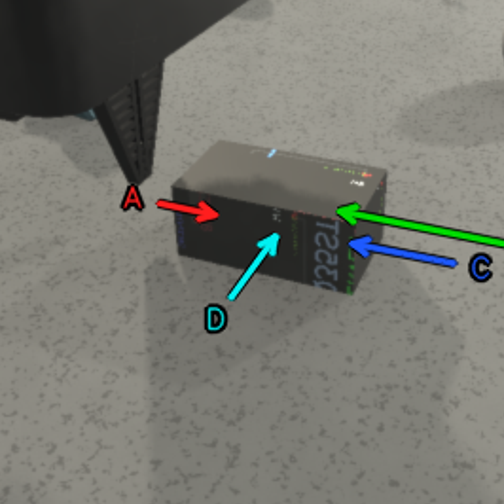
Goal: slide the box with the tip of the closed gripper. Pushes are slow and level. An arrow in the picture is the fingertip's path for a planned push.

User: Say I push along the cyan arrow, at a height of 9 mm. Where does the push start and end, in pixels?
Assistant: From [231, 297] to [275, 236]

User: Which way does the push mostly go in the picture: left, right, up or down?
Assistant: up

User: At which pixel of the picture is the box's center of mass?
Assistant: [281, 212]

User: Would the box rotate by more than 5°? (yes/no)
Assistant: no
